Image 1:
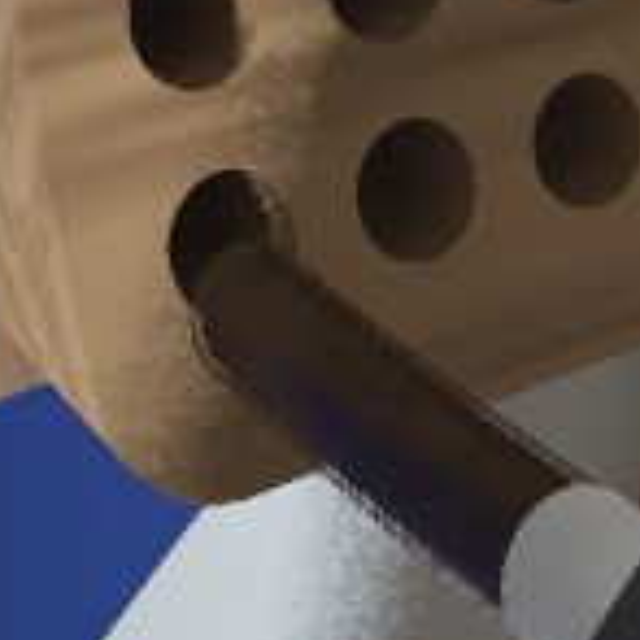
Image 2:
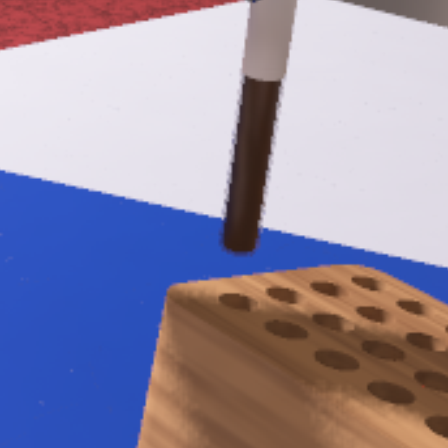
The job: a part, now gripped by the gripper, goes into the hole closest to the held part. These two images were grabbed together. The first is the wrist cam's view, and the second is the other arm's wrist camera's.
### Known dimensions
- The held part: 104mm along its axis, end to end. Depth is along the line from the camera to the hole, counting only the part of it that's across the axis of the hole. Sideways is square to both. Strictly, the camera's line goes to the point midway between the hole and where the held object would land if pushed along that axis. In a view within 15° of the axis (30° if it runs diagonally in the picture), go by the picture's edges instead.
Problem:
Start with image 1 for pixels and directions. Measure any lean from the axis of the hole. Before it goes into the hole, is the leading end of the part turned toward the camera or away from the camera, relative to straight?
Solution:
toward
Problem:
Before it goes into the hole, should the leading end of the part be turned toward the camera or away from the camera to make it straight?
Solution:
away
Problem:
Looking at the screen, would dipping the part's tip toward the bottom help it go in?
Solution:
Yes
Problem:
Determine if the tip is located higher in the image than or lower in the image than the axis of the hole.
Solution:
lower
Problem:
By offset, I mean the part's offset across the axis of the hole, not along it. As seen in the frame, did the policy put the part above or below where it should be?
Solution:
Below
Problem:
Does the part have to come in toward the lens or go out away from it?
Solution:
out
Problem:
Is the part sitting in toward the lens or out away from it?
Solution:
in
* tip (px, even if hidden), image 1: (244, 307)
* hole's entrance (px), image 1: (232, 247)
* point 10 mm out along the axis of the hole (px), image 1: (266, 267)
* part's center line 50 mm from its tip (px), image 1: (562, 564)
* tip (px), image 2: (238, 247)
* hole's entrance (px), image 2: (239, 302)
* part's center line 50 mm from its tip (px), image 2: (262, 77)
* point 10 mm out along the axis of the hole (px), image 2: (247, 270)
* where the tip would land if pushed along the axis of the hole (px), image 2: (227, 296)
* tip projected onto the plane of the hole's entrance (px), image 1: (194, 274)
